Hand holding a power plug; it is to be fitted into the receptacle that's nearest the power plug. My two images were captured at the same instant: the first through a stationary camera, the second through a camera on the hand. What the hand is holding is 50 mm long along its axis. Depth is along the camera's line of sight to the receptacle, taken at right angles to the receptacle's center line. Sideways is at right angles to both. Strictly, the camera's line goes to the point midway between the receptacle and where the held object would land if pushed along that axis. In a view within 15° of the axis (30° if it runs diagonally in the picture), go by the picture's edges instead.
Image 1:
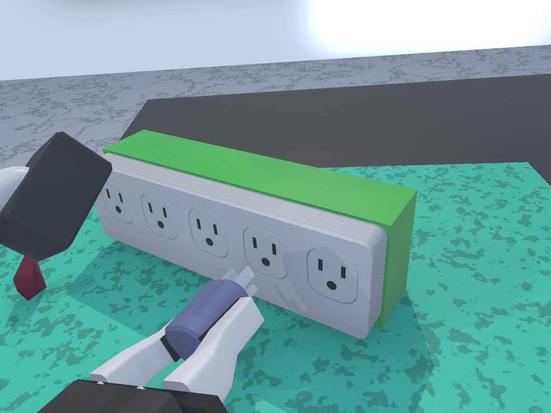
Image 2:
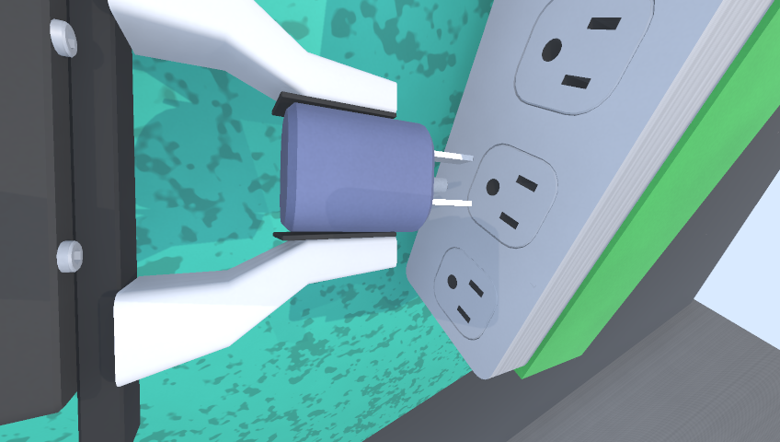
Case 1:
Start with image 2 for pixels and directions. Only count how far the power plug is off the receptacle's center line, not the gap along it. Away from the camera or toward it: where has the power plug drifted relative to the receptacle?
Away from it
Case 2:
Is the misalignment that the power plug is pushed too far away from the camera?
Yes
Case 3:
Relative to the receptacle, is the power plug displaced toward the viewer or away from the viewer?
Away from the viewer
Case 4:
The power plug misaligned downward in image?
No
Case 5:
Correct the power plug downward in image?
Yes
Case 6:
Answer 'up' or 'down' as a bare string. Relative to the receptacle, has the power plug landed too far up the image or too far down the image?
up
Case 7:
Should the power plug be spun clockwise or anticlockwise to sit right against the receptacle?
clockwise
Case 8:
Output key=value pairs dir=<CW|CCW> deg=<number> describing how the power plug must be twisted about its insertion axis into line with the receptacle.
dir=CW deg=29
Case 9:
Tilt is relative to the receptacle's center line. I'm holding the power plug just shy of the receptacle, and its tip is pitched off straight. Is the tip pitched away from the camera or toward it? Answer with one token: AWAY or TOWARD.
TOWARD
